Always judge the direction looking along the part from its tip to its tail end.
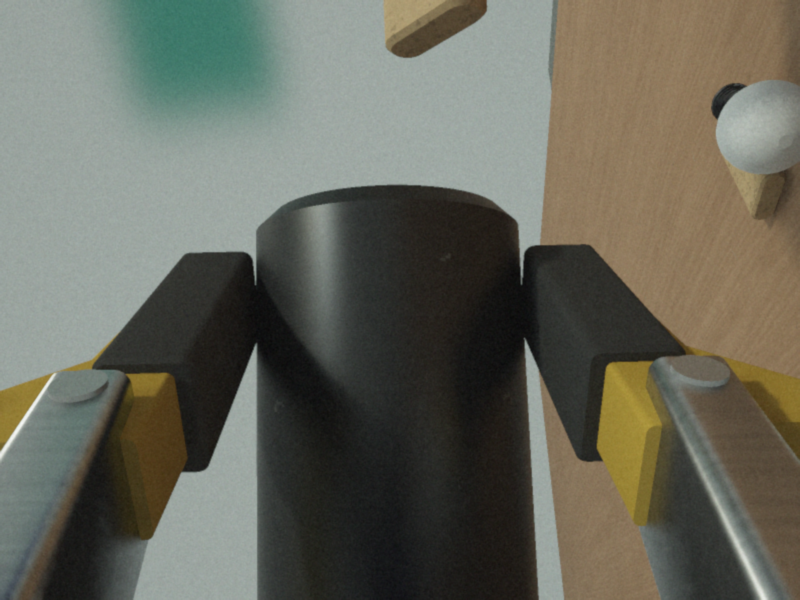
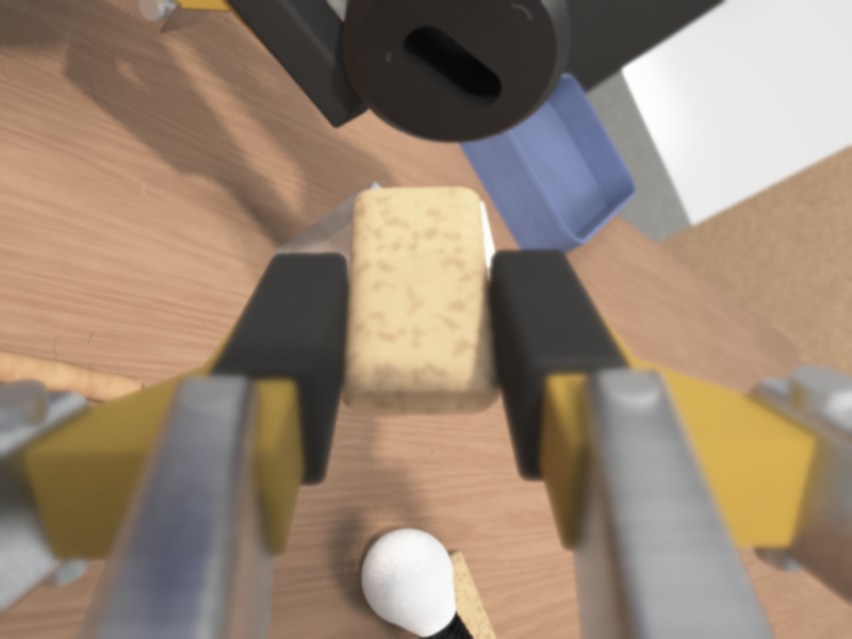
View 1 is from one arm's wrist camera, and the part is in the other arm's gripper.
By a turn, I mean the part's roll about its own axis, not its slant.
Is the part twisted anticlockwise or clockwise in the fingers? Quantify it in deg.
0°
